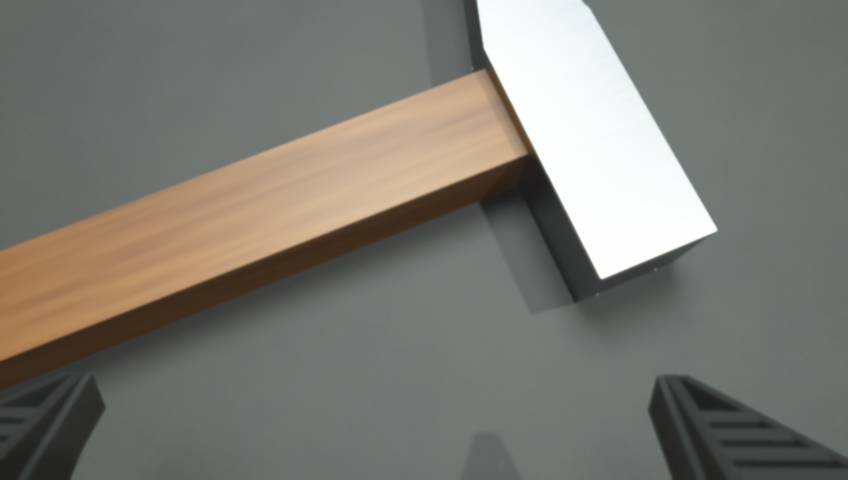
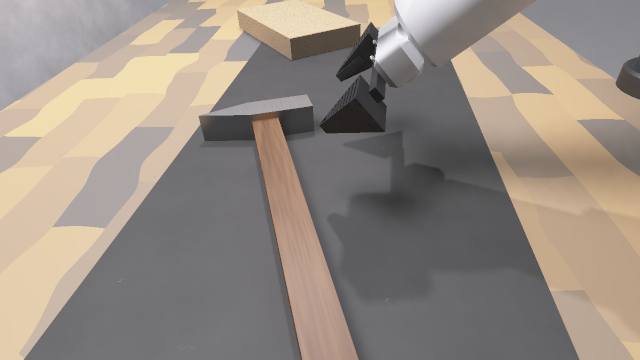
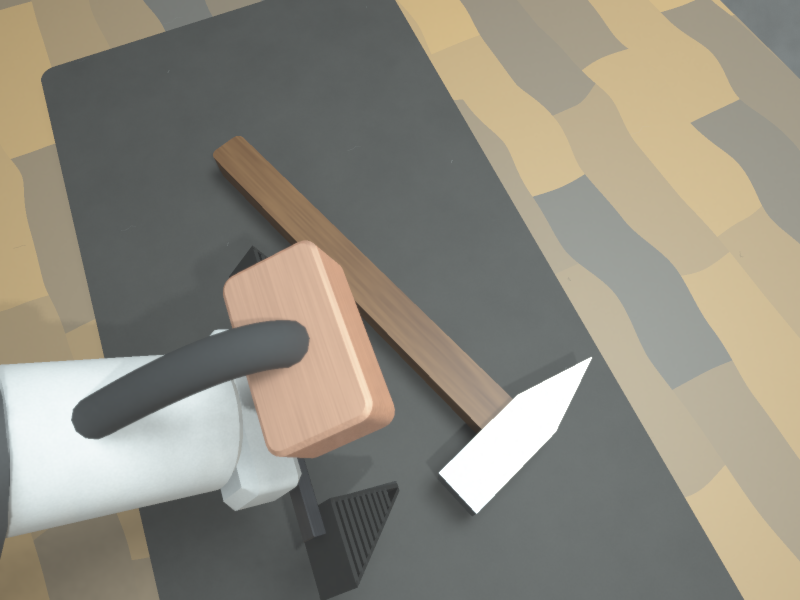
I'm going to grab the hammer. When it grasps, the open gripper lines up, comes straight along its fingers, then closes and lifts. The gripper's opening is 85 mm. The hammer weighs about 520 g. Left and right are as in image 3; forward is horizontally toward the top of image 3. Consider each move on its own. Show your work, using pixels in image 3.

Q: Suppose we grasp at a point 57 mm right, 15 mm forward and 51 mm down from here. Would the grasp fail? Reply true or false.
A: Open fingertips: (441, 329) and (499, 465)
Their height above the table: 2 mm
Way in: a finger hits the hammer at (447, 481).
Answer: true

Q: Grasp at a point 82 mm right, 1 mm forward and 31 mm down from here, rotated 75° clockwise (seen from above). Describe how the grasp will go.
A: Open fingertips: (457, 457) and (579, 364)
Their height above the table: 22 mm
Way in: a finger hits the hammer at (456, 455).
Answer: A finger hits the hammer on the way in.
